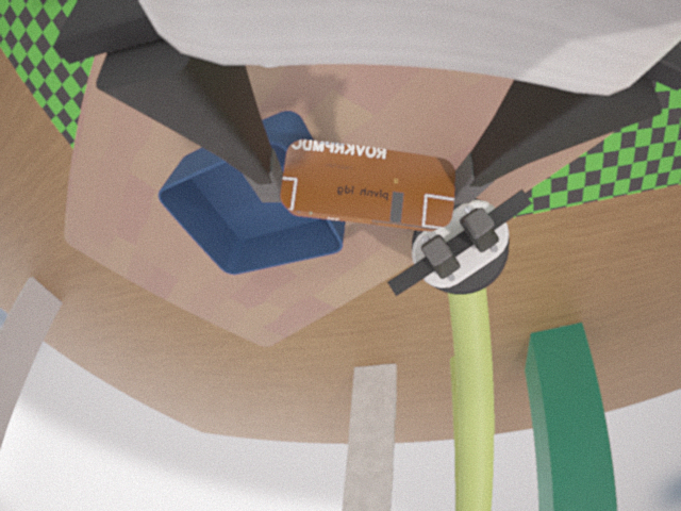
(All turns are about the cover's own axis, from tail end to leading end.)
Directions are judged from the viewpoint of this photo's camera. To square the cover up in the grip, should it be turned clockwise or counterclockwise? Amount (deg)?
Counterclockwise, 7 degrees
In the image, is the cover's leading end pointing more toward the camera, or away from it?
Away
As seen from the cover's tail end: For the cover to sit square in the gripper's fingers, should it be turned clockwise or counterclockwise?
Counterclockwise
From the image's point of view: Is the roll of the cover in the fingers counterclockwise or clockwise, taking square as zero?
Clockwise
